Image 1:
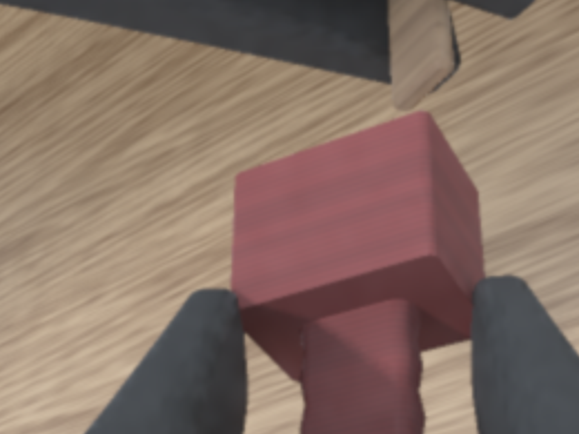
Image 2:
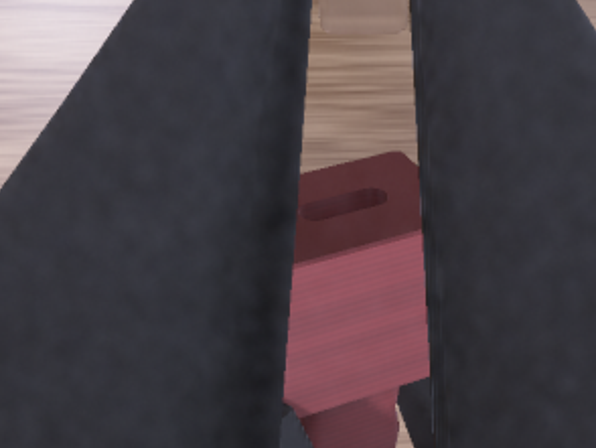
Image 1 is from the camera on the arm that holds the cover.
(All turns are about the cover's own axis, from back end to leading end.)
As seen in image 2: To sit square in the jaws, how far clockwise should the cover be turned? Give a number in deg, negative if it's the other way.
-23

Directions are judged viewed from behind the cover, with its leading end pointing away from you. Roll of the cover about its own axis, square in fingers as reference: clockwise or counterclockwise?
Counterclockwise

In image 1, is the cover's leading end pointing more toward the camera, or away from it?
Away
